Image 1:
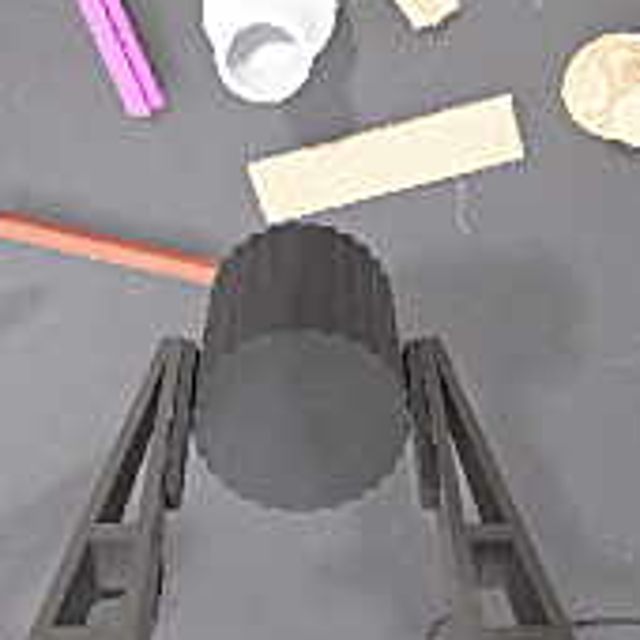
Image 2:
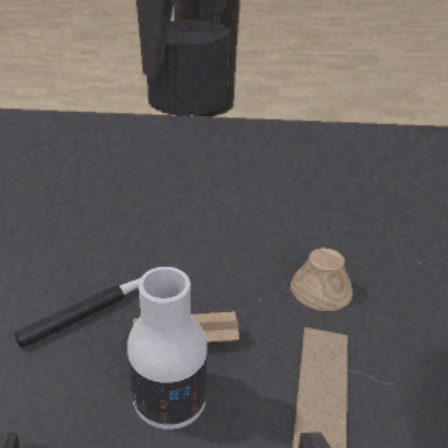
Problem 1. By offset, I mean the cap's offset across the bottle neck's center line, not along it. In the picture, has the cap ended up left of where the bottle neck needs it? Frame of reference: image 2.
No
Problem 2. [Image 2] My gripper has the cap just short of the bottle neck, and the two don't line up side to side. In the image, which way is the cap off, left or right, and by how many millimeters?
Right, 11.0 mm
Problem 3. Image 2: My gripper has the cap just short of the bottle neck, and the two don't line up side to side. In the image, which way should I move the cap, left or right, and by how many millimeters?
Left, 11.0 mm
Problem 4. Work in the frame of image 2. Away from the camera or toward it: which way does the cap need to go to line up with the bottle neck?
toward
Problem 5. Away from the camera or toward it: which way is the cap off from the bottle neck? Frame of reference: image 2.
away
